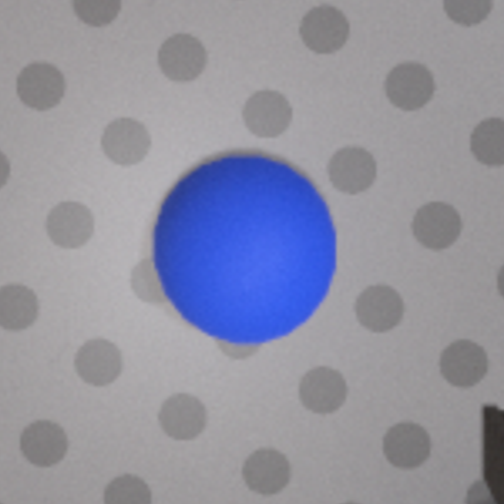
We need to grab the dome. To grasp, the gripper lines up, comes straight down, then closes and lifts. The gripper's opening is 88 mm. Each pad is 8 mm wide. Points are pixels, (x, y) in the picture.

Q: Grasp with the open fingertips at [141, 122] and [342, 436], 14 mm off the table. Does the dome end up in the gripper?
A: No
